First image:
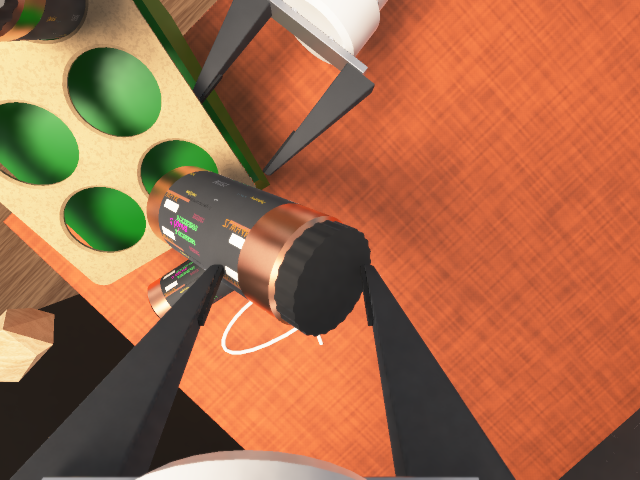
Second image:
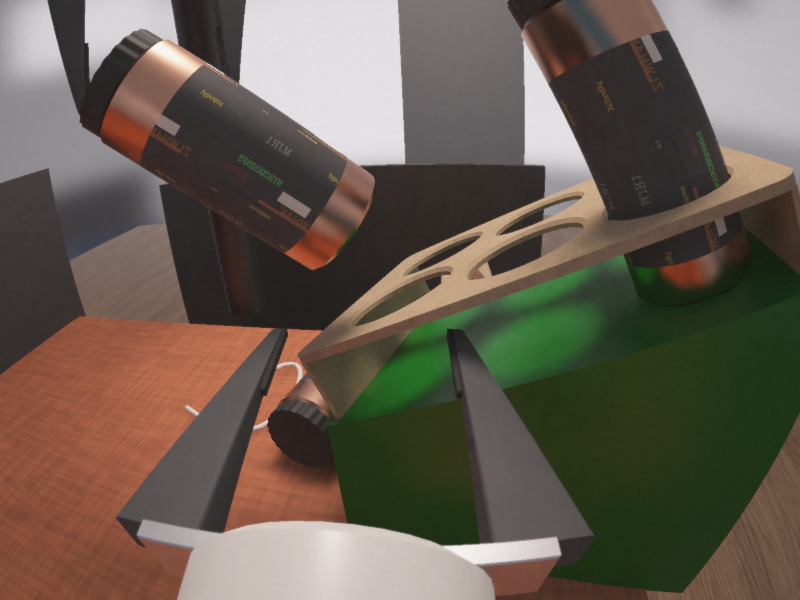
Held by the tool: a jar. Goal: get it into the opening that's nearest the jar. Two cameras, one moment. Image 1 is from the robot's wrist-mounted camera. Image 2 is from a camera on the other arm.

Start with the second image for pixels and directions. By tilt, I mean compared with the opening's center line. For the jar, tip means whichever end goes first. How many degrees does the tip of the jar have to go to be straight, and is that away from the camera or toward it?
19°, toward the camera
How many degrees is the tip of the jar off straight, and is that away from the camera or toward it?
19°, away from the camera
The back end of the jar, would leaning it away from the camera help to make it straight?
Yes
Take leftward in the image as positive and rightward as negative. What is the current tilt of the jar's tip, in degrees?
-27°
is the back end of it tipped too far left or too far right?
left
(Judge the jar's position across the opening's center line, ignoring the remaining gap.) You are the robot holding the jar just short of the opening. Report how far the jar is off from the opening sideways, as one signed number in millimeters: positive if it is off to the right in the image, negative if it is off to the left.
-8 mm
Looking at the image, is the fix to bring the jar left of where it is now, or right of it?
The fix is to bring it right.
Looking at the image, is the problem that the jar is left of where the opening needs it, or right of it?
It's left of it.
